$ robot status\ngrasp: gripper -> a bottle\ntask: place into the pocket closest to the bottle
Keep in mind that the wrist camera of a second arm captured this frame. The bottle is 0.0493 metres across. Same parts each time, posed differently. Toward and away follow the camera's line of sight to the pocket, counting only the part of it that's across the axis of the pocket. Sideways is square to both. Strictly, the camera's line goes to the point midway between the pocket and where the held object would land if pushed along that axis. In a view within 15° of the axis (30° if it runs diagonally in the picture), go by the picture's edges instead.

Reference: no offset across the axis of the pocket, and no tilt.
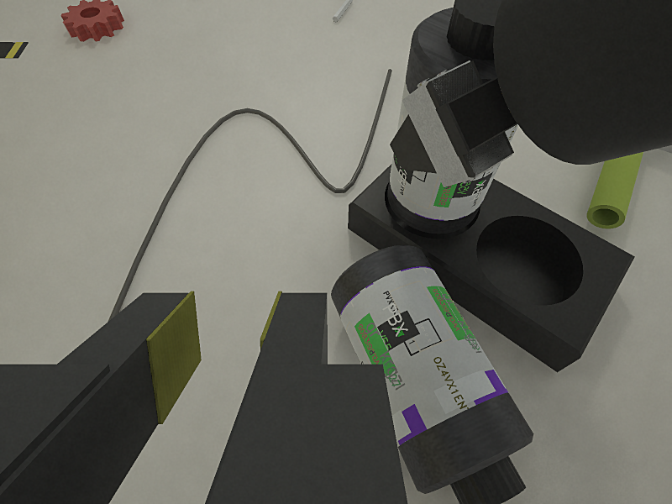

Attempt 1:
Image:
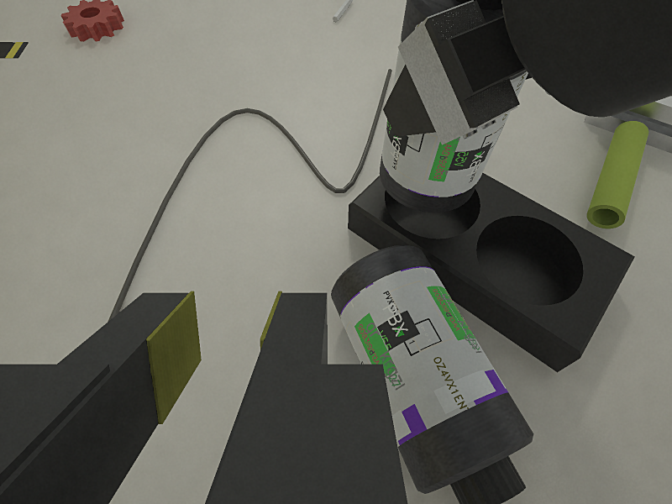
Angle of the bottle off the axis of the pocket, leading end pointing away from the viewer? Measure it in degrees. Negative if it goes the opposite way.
-2

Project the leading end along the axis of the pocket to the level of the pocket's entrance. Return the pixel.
(421, 196)

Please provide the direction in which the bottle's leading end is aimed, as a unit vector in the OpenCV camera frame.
[-0.04, 0.54, 0.84]

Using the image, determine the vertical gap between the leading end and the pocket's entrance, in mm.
16 mm

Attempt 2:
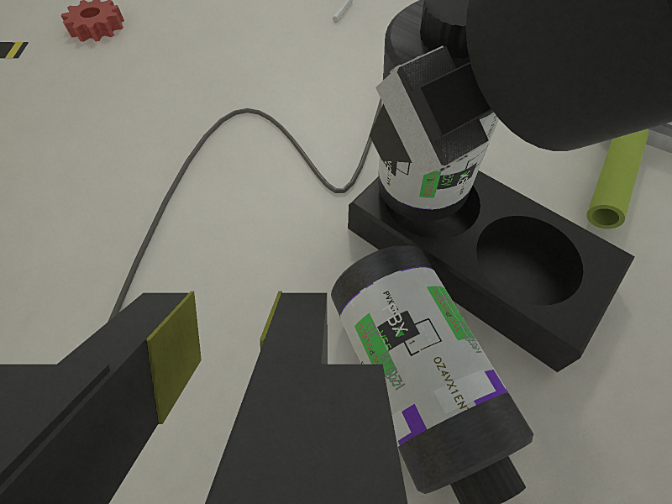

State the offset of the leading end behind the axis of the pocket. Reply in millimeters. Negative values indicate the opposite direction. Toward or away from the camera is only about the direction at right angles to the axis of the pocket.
5

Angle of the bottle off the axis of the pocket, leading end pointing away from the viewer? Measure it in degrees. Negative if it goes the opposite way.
7

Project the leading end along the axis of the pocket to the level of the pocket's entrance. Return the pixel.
(421, 189)

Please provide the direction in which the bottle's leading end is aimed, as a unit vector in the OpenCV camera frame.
[0.05, 0.44, 0.90]

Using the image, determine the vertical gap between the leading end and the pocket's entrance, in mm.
4 mm

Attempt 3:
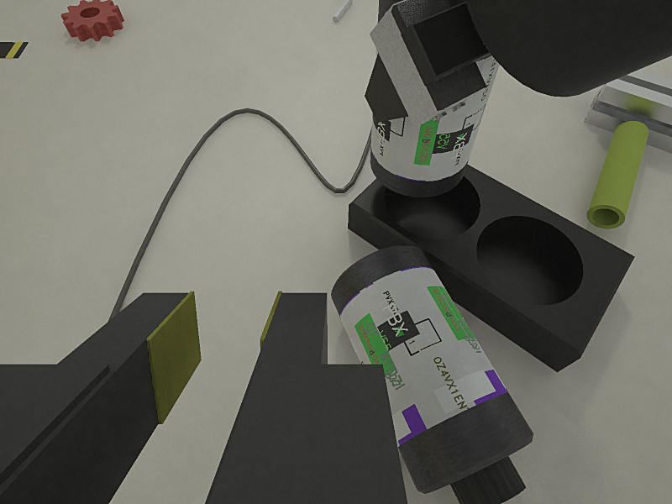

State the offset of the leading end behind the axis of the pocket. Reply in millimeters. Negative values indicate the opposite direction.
7

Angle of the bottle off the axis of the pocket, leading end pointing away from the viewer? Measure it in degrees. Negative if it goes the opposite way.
-1

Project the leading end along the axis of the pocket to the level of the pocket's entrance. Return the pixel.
(412, 184)

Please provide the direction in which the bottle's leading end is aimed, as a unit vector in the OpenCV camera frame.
[0.02, 0.55, 0.83]

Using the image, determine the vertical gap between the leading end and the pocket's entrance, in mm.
16 mm

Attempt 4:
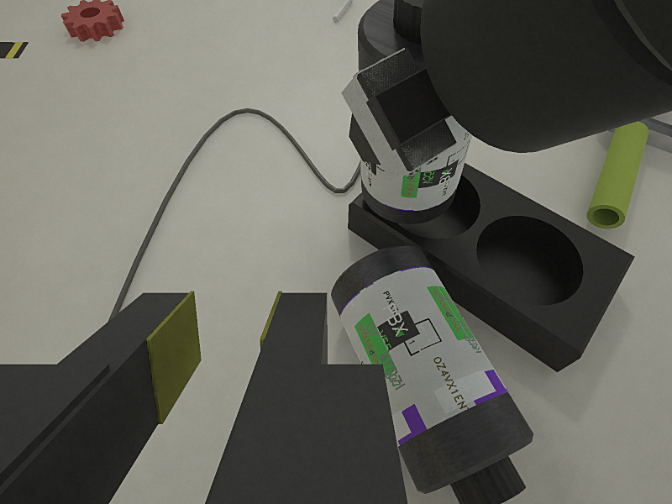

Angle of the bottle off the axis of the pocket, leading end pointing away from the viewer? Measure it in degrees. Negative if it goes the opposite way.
3

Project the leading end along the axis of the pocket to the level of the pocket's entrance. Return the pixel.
(405, 196)

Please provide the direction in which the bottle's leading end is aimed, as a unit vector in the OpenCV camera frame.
[0.06, 0.50, 0.87]

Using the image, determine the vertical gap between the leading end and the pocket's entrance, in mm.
8 mm

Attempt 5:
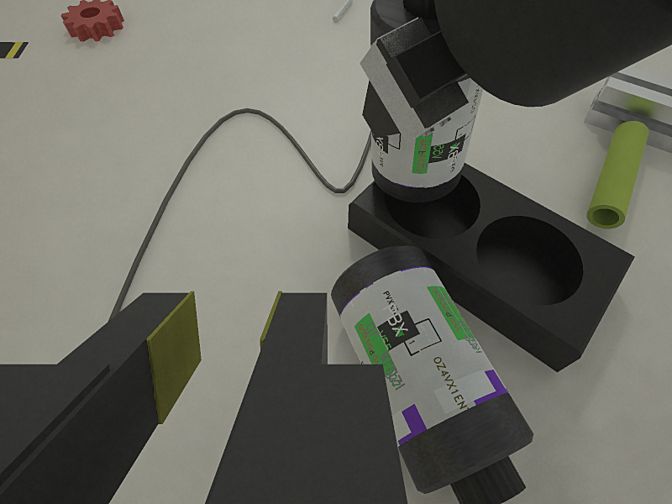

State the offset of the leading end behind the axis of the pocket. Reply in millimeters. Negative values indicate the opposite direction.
14

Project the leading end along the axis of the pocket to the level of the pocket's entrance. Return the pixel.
(414, 175)

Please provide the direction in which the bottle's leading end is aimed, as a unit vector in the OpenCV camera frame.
[0.07, 0.54, 0.84]

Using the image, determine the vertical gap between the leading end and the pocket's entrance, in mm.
5 mm

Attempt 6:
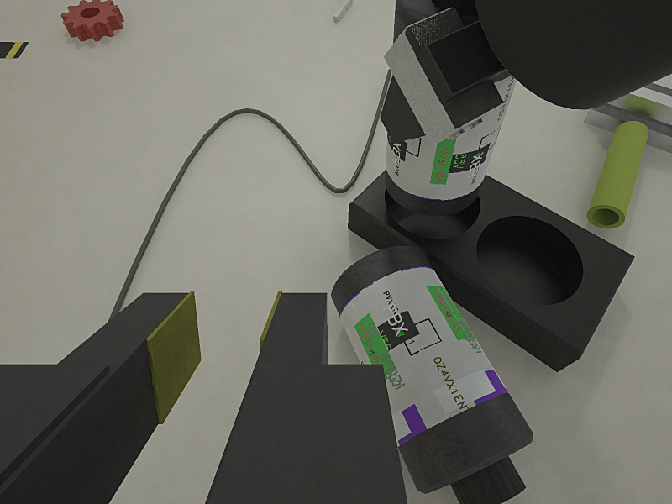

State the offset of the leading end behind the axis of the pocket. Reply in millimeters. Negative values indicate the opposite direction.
1

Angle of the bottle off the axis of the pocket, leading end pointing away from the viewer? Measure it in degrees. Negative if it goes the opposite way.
-2

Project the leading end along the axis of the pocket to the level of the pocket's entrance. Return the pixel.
(427, 196)

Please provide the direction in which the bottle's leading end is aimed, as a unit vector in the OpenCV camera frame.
[0.04, 0.57, 0.82]

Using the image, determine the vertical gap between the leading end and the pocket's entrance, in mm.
11 mm

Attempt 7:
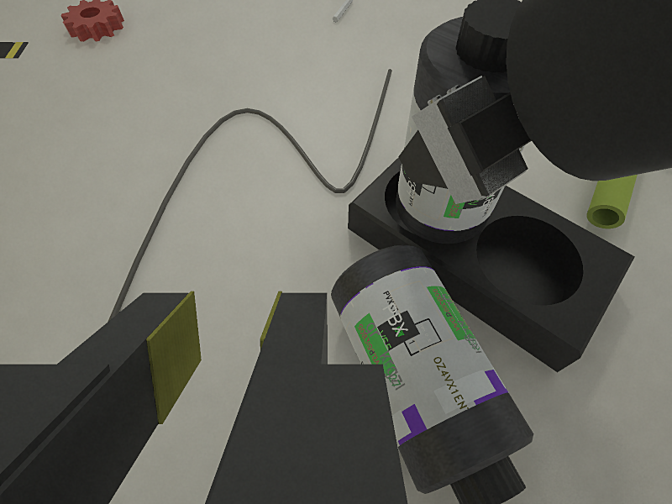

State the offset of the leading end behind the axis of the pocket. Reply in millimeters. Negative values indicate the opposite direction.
-4

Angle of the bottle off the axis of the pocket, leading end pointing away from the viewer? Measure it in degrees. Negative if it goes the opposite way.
1

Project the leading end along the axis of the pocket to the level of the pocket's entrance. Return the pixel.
(441, 207)

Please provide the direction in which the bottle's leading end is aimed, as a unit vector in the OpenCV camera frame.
[0.01, 0.52, 0.85]

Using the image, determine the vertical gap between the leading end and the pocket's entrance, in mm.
1 mm
